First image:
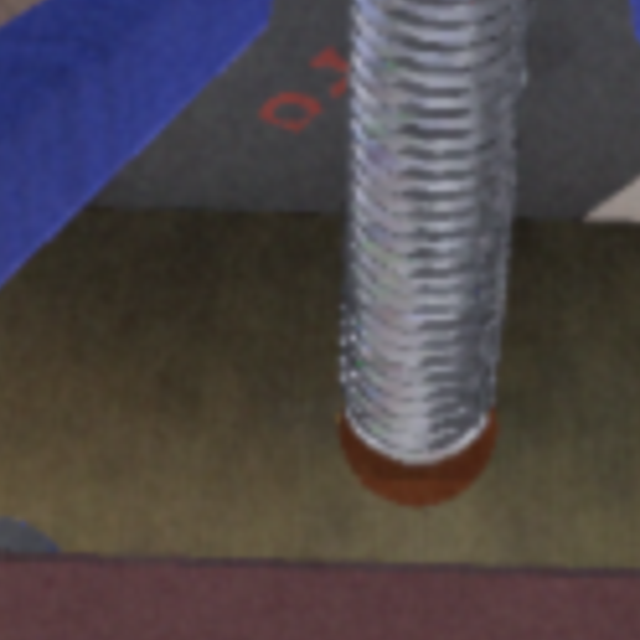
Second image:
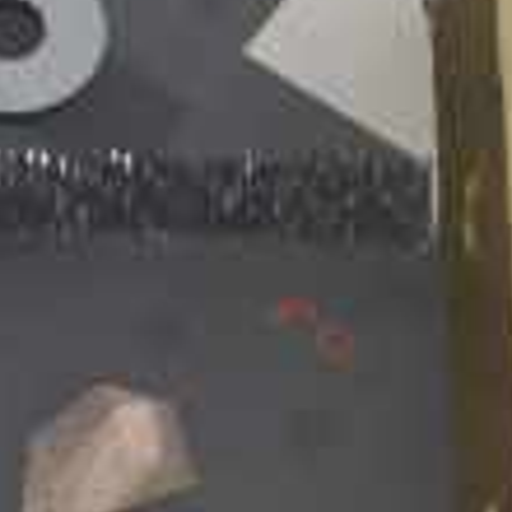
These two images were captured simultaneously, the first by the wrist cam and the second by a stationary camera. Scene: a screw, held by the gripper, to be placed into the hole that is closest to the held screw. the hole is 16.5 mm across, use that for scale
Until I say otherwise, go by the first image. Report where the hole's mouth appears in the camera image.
(417, 421)
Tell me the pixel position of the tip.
(417, 389)
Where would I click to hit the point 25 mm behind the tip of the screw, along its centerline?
(427, 234)
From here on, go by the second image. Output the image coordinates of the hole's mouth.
(477, 205)
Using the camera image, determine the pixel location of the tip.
(433, 203)
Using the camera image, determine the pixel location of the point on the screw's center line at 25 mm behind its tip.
(275, 199)
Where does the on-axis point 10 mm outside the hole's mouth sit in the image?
(414, 202)
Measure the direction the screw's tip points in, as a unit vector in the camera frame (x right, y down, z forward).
[0.99, 0.04, -0.13]
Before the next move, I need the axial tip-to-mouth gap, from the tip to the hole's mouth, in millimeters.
7
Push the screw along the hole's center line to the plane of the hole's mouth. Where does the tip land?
(477, 206)
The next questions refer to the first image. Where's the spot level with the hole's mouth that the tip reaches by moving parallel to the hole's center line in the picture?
(417, 420)
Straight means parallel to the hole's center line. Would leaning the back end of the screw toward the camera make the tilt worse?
No
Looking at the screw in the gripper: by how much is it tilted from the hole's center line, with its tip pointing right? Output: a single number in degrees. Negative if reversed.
-2
